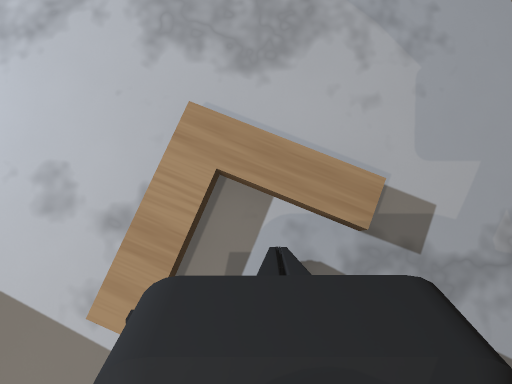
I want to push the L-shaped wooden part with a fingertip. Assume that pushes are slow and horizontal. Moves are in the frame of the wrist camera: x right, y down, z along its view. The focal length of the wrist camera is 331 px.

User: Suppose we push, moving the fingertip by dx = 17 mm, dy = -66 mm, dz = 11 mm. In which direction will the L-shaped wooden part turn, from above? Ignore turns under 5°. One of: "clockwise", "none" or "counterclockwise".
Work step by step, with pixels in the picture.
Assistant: The push goes from (277, 257) to (310, 123).
In the picture, it goes mostly up.
The center of mass is at (222, 199).
The push's line passes right of the center of mass.
Pushing up, right of the center of mass, turns it counterclockwise.
Answer: counterclockwise
